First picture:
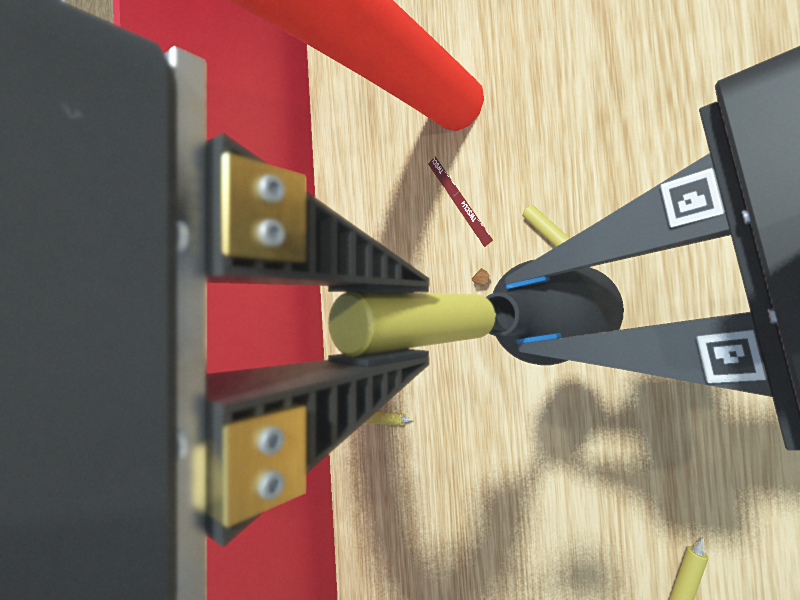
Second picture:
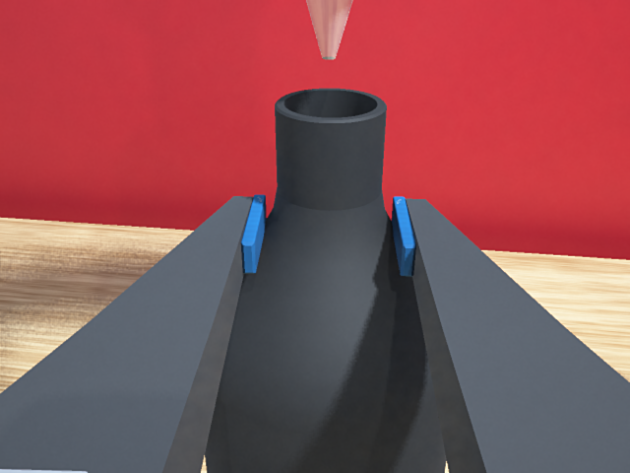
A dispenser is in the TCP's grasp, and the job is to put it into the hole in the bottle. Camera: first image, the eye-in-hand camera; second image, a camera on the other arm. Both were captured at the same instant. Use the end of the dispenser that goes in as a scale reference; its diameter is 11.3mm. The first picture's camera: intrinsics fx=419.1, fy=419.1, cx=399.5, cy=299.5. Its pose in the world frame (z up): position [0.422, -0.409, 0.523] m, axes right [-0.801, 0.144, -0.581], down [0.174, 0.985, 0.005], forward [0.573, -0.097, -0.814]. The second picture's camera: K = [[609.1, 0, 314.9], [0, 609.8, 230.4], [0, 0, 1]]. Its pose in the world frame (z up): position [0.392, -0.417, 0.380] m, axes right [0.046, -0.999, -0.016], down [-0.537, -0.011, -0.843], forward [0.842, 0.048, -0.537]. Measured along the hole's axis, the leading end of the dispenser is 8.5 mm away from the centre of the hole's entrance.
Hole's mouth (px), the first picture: (497, 314)
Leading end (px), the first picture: (493, 315)
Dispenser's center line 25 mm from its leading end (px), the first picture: (464, 316)
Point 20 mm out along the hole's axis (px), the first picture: (476, 315)
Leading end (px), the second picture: (328, 58)
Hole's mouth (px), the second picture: (330, 102)
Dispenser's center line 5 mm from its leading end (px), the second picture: (329, 27)
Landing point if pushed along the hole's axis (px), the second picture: (328, 106)
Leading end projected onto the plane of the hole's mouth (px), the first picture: (502, 314)
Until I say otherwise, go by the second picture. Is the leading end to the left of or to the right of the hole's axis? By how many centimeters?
0.05 cm left
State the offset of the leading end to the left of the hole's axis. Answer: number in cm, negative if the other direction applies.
0.05
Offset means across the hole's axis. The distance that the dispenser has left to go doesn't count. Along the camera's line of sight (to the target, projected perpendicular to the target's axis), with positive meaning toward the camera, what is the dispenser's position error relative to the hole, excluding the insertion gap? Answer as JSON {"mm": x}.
{"mm": 2.3}
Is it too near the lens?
Yes
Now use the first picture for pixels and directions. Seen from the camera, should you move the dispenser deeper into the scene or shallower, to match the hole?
Deeper
